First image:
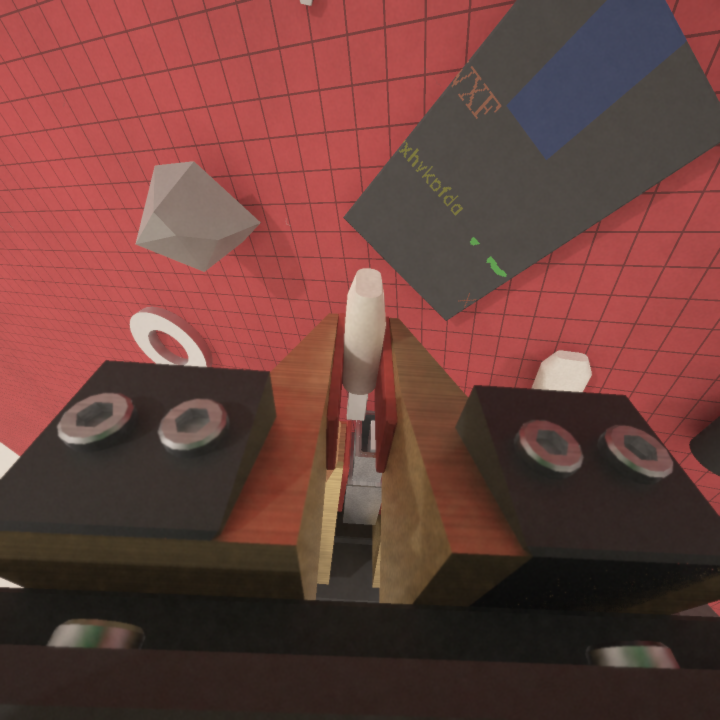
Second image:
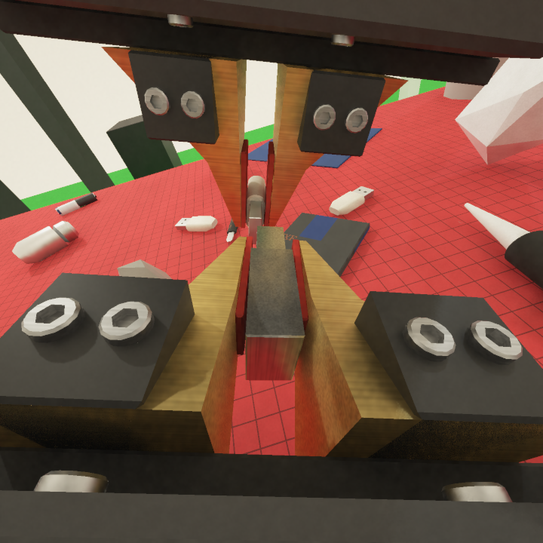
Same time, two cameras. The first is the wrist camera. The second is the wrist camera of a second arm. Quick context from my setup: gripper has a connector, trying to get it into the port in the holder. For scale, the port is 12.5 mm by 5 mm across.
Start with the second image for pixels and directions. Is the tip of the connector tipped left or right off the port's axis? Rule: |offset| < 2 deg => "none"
none
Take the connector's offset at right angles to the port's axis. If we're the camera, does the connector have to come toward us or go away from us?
toward us
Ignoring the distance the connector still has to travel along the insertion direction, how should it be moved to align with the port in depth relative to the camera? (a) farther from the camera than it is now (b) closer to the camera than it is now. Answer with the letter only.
b
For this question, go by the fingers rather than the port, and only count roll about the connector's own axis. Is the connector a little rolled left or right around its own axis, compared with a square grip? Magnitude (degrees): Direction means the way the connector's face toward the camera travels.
0.0 deg
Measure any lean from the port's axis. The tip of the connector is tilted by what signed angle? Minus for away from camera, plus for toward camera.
-2.8°
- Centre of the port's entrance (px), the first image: [370, 432]
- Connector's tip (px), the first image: [356, 401]
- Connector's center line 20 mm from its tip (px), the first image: [362, 344]
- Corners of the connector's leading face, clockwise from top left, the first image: [348, 382], [365, 384], [364, 421], [346, 419]
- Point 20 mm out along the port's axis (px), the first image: [378, 383]
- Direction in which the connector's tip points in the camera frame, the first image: [-0.07, 0.70, 0.71]
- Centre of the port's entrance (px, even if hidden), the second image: [268, 246]
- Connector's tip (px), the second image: [254, 231]
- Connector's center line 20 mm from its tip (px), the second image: [255, 203]
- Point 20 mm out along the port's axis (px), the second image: [267, 216]
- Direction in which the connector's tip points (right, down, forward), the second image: [0.02, 0.71, -0.71]
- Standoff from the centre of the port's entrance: 11.0 mm
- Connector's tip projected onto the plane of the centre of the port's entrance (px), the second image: [253, 250]
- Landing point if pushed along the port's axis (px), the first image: [353, 426]
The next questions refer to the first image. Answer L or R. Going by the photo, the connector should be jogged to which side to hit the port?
R
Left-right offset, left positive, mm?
5.0 mm
